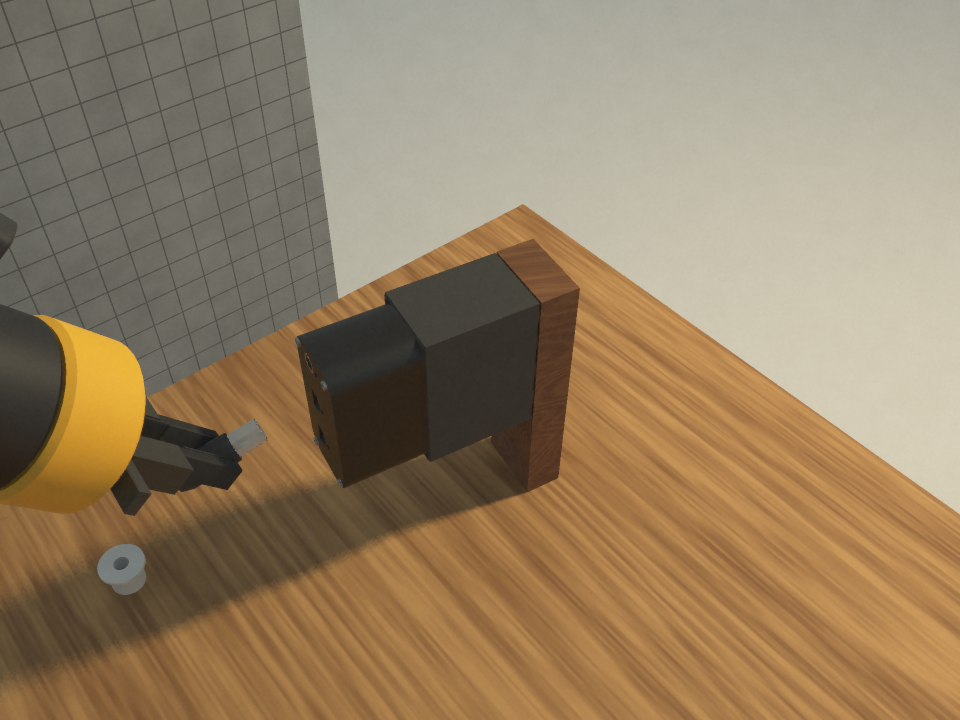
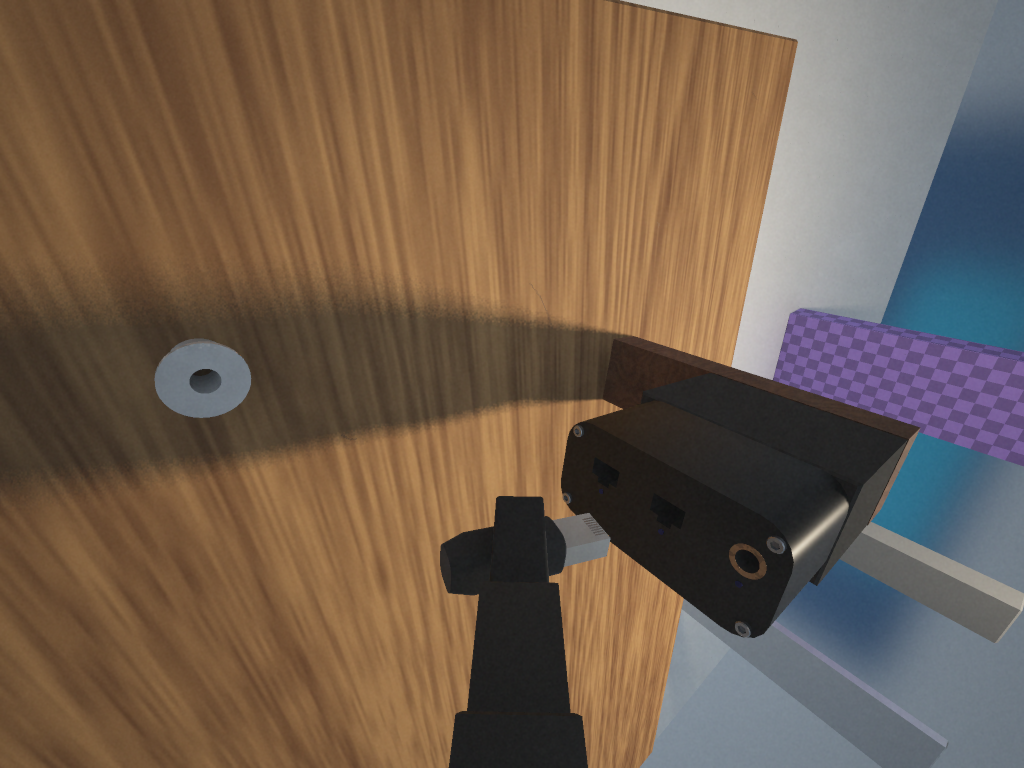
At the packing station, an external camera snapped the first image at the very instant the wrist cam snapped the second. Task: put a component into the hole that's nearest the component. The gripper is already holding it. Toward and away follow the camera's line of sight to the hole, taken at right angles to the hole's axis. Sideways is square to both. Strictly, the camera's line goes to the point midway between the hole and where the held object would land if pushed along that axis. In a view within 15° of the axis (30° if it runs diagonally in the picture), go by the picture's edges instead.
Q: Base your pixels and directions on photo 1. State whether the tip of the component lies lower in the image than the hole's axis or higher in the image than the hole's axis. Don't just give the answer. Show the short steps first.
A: Tip at [261, 429], hole at [315, 400]
Gap along the axis ≈ 28.6 mm
Pushed straight in, it lands at [316, 407]
Its miss has a component of 6.8 px toward the bottom of the picture
Scale that way ≈ 2.05 px/mm
Offset = 6.8 / 2.05 = 3.3 mm
Answer: lower

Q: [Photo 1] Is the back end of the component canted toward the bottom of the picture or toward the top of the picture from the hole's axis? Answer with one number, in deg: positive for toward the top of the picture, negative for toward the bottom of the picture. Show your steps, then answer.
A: Tip at [261, 429]
20 mm back along its center line: [224, 451]
If it were straight, that would be at [221, 445]
The difference has a component of 7.3 px toward the bottom of the picture
At about 2.11 px/mm, that's 7.3 / 2.11 = 3.5 mm
Its back end leans asin(3.5 / 20) = 10° that way, so its tip points toward the top of the picture
Answer: -10

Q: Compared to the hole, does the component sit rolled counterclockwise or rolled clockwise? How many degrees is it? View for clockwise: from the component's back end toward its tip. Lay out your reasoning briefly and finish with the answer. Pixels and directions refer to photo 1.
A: Across its tip, its midline runs from [258, 423] to [264, 435]
Matched to the hole, that would run from [258, 423] to [264, 435]
So it's rolled about 0°
Answer: 0 deg

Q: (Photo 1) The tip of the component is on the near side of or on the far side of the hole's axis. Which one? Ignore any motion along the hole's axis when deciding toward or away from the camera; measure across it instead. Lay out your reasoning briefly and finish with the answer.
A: Photo 1: tip at [261, 429], hole at [315, 400]
Photo 2: tip at [598, 533], hole at [666, 510]
Let g be the gap along the axis, d the offset away from photo 1's camera, and s the offset downward in photo 1
s ≈ 3.3 mm
In photo 1 it looks 28.8 mm out along the axis: 0.98 g + 0.18 d = 28.8
In photo 2 it looks -4.1 mm across the axis (down is positive): -0.99 d - 0.13 s = -4.1
Solving: g = 28.7 mm, d = 3.7 mm
Answer: far side

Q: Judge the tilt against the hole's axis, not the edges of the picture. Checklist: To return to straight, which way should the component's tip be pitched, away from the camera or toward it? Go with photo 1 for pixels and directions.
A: The tip should be pitched 12° away from the camera.

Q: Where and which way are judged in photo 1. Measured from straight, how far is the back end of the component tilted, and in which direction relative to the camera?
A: 12°, away from the camera

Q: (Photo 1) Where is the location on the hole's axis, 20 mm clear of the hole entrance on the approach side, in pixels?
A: [276, 415]

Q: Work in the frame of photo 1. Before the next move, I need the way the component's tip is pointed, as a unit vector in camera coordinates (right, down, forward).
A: [0.84, -0.52, 0.13]

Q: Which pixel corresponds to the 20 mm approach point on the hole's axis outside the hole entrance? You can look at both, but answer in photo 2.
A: [629, 532]

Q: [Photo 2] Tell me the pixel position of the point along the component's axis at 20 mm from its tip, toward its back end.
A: [538, 547]

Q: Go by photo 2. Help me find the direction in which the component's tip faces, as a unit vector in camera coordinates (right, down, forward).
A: [0.92, -0.05, 0.39]

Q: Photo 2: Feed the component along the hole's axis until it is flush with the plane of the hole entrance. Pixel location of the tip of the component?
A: [654, 503]

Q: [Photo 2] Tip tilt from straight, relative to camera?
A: 9° toward the camera.

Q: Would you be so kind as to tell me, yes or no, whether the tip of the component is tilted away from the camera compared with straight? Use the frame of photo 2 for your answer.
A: No

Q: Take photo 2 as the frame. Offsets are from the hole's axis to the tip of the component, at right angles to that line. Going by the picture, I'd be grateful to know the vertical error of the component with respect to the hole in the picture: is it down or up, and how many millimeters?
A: Up, 4.0 mm

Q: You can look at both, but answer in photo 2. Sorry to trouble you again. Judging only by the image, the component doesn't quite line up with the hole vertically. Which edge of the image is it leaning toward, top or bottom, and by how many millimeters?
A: Top, 4.0 mm
